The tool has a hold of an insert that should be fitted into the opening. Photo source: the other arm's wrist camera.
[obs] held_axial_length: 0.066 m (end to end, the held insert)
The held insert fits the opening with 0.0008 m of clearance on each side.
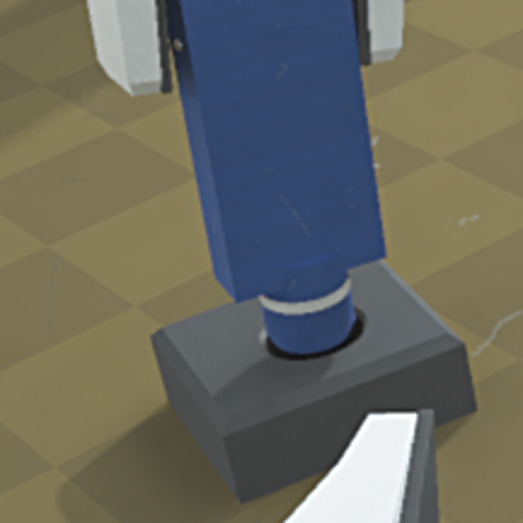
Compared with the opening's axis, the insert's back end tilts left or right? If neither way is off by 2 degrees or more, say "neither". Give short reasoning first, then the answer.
Tip at (311, 333)
30 mm back along its center line: (276, 121)
If it were straight, that would be at (263, 125)
The difference has a component of 14.0 px right
At about 8.25 px/mm, that's 14.0 / 8.25 = 1.7 mm
Its back end leans asin(1.7 / 30) = 3° that way, so its tip points left
Final answer: Right
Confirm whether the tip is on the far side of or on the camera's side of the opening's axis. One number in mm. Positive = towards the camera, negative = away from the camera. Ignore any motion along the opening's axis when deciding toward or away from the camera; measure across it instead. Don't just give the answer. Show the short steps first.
Tip at (311, 333), opening at (313, 330)
Gap along the axis ≈ 2.3 mm
Pushed straight in, it lands at (315, 348)
Its miss has a component of 17.9 px towards the camera
Scale that way ≈ 3.9 px/mm
Offset = 17.9 / 3.9 = 4.6 mm
Final answer: +4.6
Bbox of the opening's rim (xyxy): [263, 303, 362, 358]
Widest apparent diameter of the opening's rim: 100 px
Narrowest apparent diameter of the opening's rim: 50 px
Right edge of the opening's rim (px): (362, 319)
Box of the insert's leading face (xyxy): [273, 314, 349, 353]
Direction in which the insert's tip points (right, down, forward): [0.09, 0.84, 0.54]
